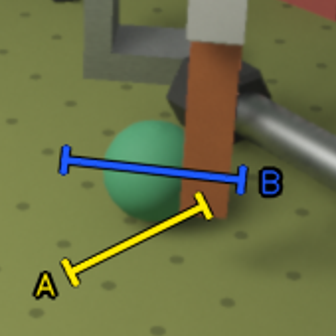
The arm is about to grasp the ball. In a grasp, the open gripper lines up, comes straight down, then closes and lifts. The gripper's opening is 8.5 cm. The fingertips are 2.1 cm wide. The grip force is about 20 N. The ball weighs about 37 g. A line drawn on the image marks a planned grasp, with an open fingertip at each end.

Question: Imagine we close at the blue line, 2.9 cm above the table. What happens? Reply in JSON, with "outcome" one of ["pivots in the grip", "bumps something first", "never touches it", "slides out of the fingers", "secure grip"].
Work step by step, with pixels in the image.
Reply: Open fingertips: [64, 160] and [241, 179]
Way in: clear.
The fingers overlap it by 2.0 cm from their tips.
Width at the pads: 4.7 cm
Once gripped, the pads press on it about 10° from head-on.
Weight: about 37 g
Center of mass: [153, 170], 0.7 cm horizontally from the middle of where it's gripped
The pads can hold that.
Answer: {"outcome": "secure grip"}
